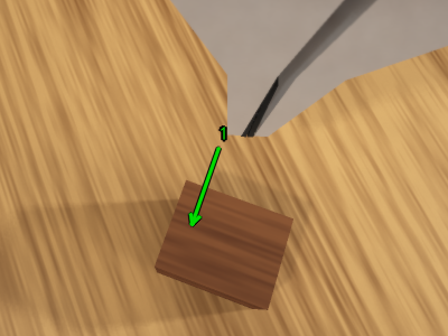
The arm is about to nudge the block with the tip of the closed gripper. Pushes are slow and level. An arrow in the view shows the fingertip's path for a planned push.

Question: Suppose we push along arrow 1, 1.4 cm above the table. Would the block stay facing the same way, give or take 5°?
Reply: No
